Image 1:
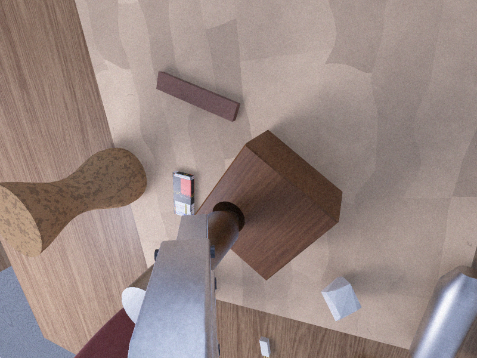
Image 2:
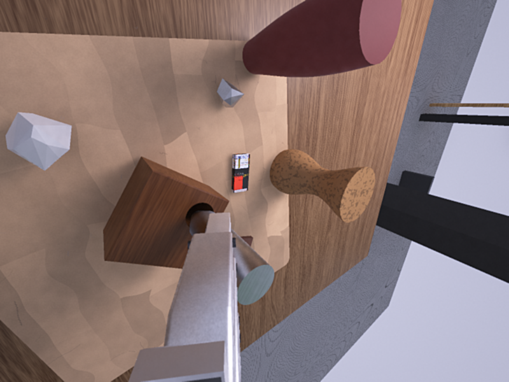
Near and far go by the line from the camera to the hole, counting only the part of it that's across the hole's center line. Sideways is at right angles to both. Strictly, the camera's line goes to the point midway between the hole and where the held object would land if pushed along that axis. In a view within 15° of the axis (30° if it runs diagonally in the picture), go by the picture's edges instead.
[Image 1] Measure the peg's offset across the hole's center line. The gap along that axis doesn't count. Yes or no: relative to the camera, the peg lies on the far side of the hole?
No
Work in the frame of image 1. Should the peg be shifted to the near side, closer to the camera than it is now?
No
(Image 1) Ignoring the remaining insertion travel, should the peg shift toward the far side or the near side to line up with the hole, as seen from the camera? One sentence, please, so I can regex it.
It should shift toward the far side.
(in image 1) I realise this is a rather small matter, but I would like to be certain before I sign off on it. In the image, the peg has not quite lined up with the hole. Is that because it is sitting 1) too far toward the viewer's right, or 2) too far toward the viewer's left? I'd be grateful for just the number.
1
